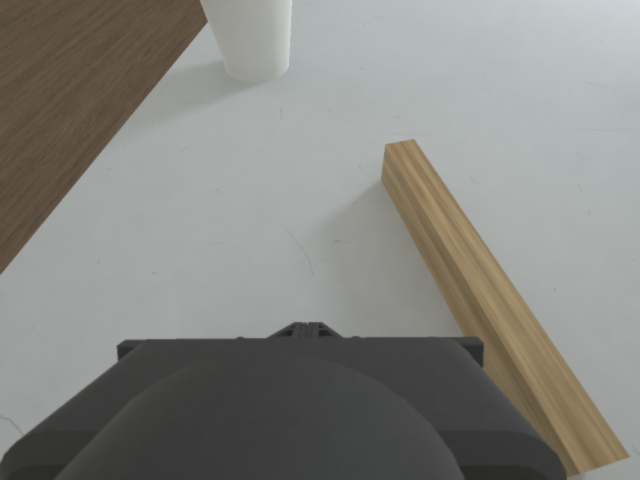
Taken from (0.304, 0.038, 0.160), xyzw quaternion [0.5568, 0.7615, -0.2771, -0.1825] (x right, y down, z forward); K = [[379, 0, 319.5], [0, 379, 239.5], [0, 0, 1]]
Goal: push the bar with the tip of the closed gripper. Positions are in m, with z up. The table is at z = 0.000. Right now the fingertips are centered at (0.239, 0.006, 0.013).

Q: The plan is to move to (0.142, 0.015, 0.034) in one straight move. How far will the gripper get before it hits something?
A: All the way

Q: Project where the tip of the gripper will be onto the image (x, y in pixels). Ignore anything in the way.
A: (383, 150)
